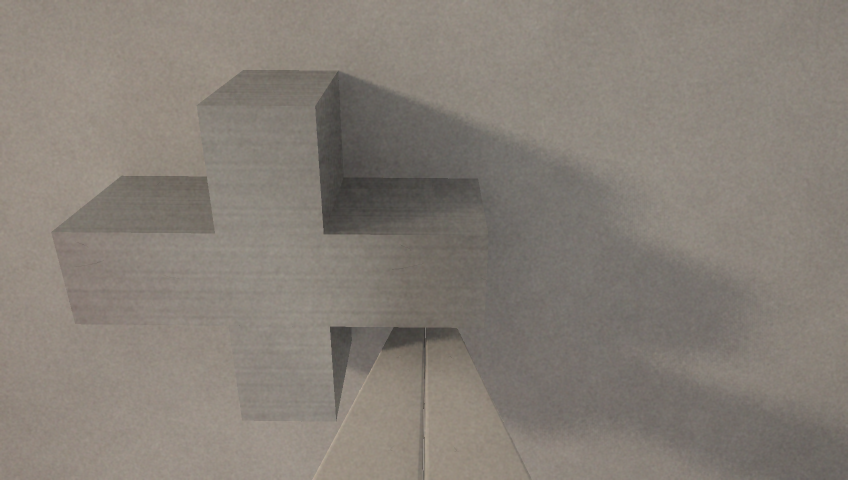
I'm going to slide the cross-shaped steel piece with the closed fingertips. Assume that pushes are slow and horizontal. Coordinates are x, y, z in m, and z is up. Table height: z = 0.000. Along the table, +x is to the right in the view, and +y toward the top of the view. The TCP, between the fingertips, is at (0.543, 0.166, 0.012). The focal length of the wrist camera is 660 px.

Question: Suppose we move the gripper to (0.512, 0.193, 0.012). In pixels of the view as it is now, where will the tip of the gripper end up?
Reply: (281, 235)

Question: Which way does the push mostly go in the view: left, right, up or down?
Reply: left

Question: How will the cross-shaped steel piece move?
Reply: It slides along with almost no turn.

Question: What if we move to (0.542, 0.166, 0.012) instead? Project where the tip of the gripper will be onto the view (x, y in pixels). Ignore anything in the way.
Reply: (420, 343)

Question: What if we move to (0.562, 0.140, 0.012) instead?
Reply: (500, 429)
